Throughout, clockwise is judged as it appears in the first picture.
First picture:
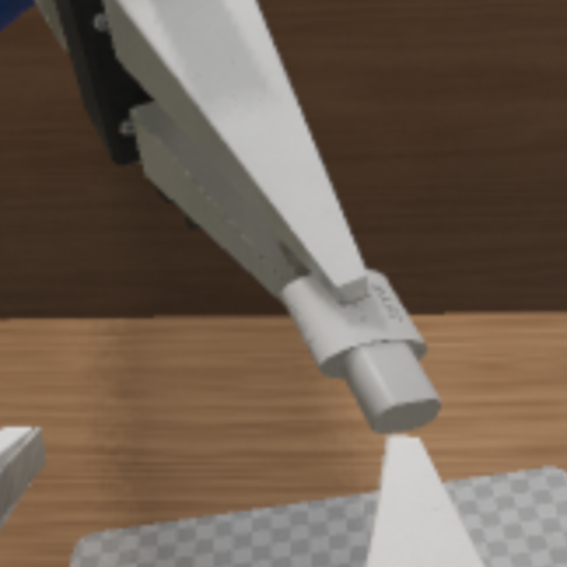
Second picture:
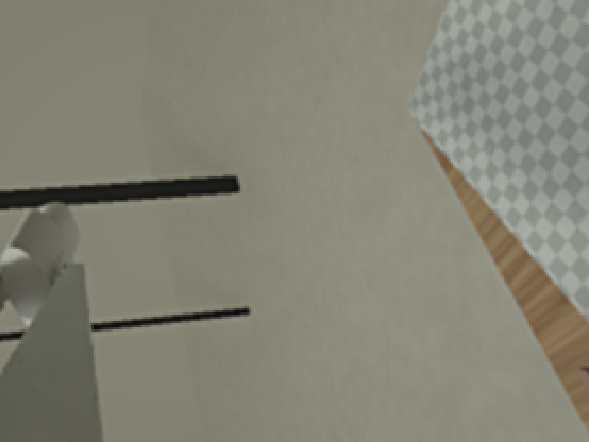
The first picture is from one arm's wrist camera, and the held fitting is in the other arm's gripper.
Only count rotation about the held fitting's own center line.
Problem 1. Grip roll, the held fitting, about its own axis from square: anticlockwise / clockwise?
clockwise
